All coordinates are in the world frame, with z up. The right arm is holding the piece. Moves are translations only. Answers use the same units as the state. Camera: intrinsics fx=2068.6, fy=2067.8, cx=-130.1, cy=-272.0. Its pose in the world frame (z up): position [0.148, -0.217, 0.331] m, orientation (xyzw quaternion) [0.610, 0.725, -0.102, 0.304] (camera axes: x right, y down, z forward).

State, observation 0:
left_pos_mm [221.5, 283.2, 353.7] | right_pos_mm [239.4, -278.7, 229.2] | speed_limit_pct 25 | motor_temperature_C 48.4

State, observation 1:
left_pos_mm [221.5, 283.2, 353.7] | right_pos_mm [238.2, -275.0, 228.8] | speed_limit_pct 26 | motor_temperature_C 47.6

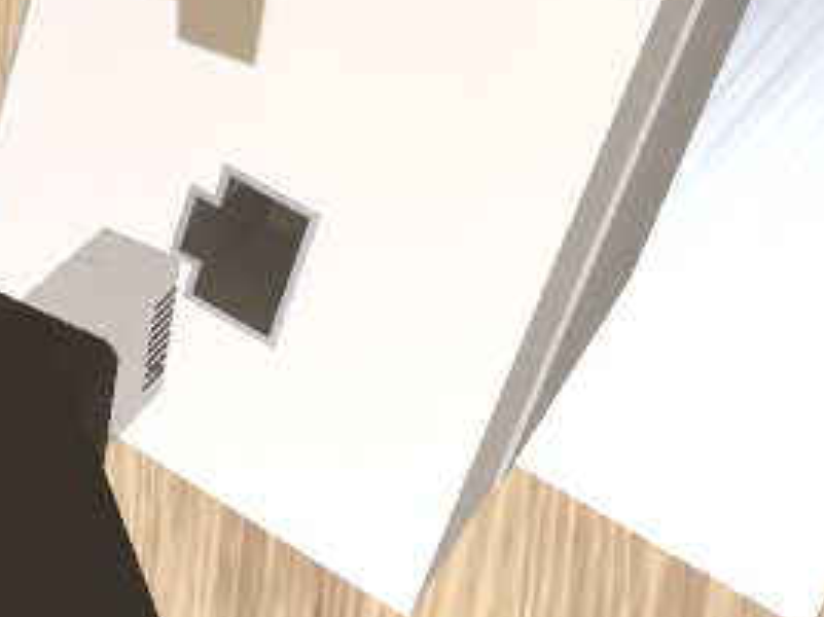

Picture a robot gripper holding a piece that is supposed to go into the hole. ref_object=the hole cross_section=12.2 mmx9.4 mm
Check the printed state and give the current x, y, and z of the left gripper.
[221.5, 283.2, 353.7]
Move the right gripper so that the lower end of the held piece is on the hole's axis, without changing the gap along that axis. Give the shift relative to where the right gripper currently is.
[2.2, 2.7, 0.0]
